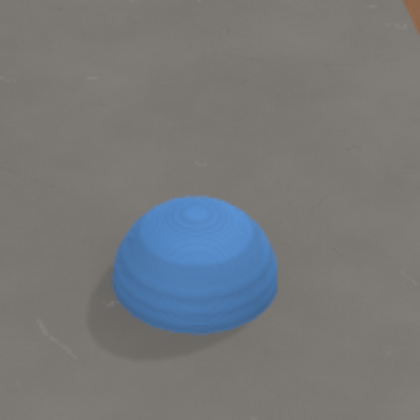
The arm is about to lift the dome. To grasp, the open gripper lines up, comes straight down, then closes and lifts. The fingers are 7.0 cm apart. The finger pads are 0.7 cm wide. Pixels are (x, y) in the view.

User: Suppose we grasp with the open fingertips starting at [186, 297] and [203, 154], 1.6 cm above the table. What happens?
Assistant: It slips out of the fingers as they lift.
